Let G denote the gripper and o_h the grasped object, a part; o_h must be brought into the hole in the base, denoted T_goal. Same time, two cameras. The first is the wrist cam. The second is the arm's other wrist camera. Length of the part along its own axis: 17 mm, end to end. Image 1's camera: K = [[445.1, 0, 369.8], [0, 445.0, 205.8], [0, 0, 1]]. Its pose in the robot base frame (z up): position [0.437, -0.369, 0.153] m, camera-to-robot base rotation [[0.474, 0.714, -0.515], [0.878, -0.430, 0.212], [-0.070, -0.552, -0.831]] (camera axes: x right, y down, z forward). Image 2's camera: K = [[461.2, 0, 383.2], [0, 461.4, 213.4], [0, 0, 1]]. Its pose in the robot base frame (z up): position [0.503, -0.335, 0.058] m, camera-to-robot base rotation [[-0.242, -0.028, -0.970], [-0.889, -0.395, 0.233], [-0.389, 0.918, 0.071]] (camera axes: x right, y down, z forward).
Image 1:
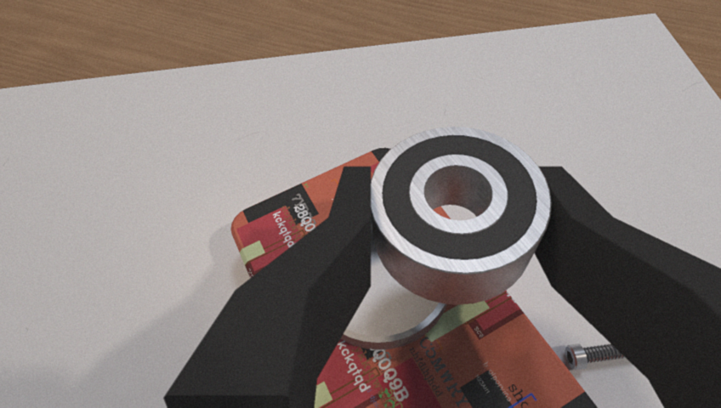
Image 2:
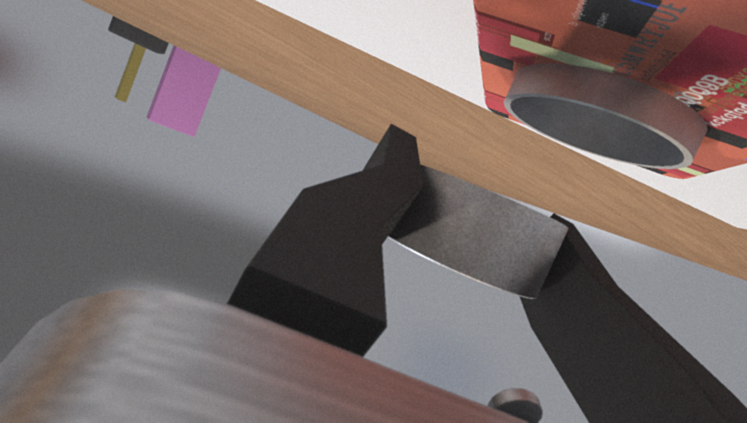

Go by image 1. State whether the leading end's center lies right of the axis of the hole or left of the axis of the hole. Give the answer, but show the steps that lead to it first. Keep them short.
Leading end at (451, 229), hole at (379, 269)
Gap along the axis ≈ 24.2 mm
Pushed straight in, it lands at (445, 270)
Its miss has a component of 66.3 px right
Scale that way ≈ 3.27 px/mm
Offset = 66.3 / 3.27 = 20.3 mm
Answer: Right

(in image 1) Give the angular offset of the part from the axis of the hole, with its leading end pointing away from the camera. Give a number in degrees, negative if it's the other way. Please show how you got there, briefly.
If it were straight, the part would be seen about 31° from end-on
It's seen about 31° from end-on
Its back end leans 31 - 31 = 0°
Answer: 0
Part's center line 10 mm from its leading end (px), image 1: (455, 208)
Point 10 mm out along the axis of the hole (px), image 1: (377, 254)
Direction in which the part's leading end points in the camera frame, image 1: [0.07, 0.55, 0.83]
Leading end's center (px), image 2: (482, 193)
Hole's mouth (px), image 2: (590, 133)
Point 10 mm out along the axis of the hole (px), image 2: (573, 170)
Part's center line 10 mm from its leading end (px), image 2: (465, 232)
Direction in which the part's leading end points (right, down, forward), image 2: [0.39, -0.92, -0.07]
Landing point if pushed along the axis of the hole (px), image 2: (524, 97)
